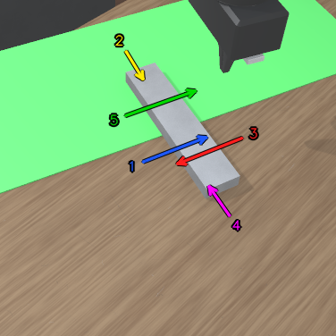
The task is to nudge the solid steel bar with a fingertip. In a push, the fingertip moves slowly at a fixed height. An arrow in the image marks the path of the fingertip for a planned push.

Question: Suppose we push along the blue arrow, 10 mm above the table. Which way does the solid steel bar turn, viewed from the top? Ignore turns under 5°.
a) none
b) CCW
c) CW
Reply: b

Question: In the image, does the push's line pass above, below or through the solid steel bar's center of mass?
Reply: Below it

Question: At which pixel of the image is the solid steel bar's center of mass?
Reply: (178, 124)

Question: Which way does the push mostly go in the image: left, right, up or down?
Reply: right

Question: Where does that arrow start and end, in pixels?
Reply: From (143, 161) to (205, 137)
